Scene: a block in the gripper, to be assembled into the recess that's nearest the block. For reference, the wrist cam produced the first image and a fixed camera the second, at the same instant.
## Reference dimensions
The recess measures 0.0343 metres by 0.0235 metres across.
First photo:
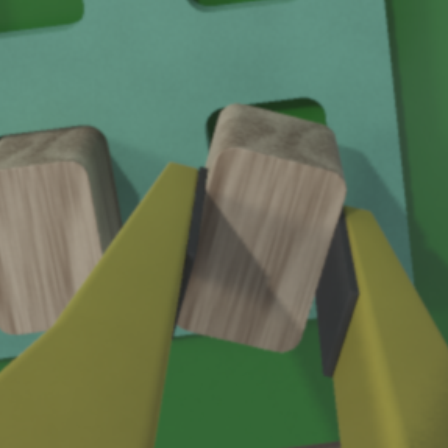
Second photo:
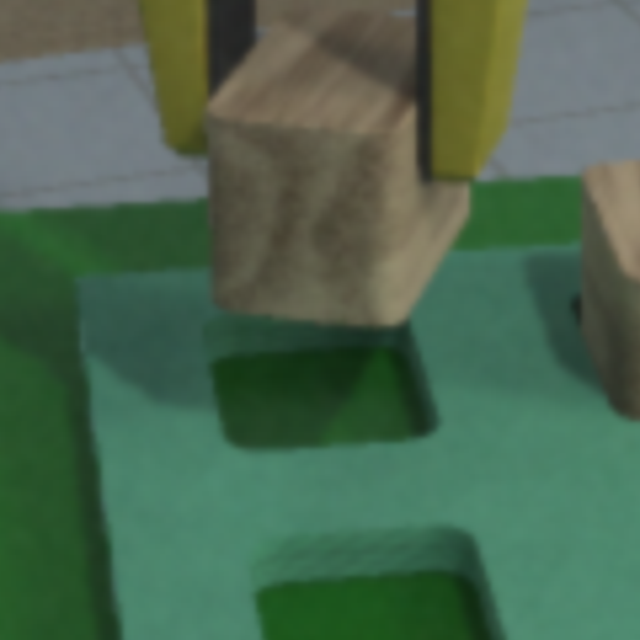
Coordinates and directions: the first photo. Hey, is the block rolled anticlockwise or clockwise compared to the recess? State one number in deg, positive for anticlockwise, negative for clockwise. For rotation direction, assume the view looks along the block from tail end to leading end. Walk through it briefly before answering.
Across its leading end, its midline runs from x=200, y=182 to x=316, y=210
Matched to the recess, that would run from x=199, y=204 to x=317, y=189
So it's rolled about 23° clockwise
=> -23
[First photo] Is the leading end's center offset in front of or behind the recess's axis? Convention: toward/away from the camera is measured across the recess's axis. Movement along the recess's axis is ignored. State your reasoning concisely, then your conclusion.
The first photo: leading end at x=258, y=196, recess at x=274, y=185
The second photo: leading end at x=342, y=257, recess at x=318, y=374
Let g be the gap along the axis, d the offset away from the first photo's camera, and s the offset to the right in the first photo
s ≈ -2.9 mm
In the first photo it looks 1.9 mm out along the axis: 0.38 g + 0.92 d + 0.02 s = 1.9
In the second photo it looks 12.5 mm out along the axis: 0.89 g + 0.45 d + 0.01 s = 12.5
Solving: g = 16.4 mm, d = -4.7 mm
=> in front
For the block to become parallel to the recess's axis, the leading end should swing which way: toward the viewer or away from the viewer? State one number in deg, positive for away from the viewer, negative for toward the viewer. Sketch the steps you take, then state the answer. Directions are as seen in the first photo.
If it were straight, the block would be seen about 23° from end-on
It's seen about 23° from end-on
Its tail end leans 23 - 23 = 0°
=> 0
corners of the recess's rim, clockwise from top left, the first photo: x=201, y=109, x=323, y=94, x=343, y=257, x=226, y=272
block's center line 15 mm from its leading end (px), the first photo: x=258, y=232
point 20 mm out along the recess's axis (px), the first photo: x=275, y=229
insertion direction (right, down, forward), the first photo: [-0.04, -0.22, 0.97]
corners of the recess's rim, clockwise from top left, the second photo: x=199, y=314, x=404, y=301, x=445, y=438, x=226, y=454
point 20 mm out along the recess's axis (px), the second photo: x=315, y=209
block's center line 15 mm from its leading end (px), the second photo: x=340, y=129
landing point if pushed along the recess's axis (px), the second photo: x=344, y=393
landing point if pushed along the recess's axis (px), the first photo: x=259, y=163
